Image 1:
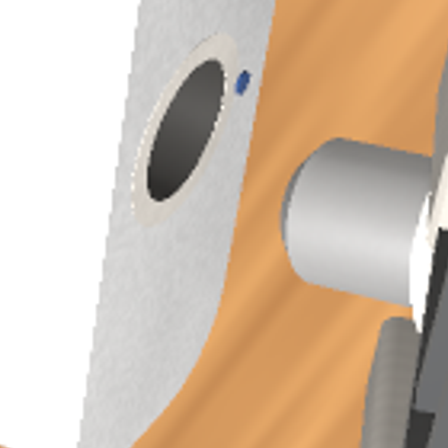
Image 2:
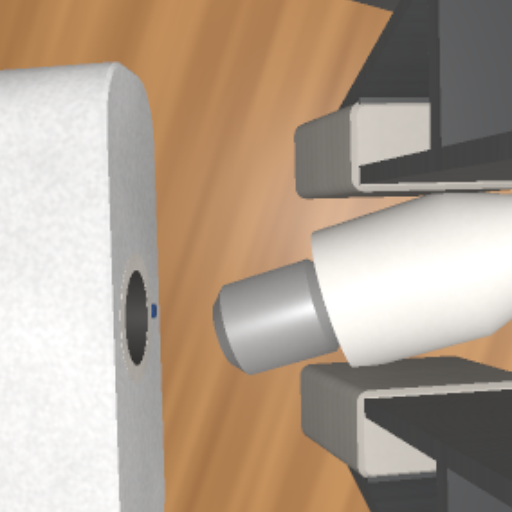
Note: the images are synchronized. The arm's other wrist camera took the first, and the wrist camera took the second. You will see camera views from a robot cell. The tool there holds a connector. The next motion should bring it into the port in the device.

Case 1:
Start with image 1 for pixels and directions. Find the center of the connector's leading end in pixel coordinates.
(308, 206)
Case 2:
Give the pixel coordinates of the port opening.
(186, 130)
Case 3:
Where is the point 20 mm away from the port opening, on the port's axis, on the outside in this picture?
(418, 230)
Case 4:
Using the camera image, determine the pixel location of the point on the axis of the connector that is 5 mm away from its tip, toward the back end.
(364, 219)
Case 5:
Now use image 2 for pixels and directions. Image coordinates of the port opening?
(136, 317)
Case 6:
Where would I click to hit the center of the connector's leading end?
(225, 333)
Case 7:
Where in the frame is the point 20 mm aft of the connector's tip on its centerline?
(386, 285)
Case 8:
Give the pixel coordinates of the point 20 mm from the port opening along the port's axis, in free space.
(298, 316)
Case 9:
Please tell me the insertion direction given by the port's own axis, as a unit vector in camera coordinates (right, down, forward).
[-0.98, 0.02, 0.21]
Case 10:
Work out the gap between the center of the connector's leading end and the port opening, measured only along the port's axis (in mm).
11
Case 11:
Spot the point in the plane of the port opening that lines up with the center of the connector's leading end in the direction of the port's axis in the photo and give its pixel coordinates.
(137, 334)
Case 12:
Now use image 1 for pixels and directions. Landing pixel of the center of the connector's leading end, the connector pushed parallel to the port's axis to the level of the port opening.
(182, 151)
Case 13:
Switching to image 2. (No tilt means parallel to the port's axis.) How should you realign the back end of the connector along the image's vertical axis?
Tilt it down
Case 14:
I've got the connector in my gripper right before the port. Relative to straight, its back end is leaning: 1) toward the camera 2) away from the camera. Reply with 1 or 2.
1
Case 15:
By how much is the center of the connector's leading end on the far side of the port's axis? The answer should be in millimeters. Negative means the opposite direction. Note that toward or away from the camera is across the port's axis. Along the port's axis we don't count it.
0
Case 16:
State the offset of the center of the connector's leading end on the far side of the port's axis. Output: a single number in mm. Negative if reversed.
0
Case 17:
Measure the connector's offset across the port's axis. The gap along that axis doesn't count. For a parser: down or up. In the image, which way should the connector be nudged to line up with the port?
up
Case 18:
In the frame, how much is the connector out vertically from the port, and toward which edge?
2 mm, toward the bottom edge
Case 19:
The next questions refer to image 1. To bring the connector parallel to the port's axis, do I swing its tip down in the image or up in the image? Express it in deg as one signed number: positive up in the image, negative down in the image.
+9
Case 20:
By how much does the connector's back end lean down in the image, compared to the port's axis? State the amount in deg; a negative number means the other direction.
-9
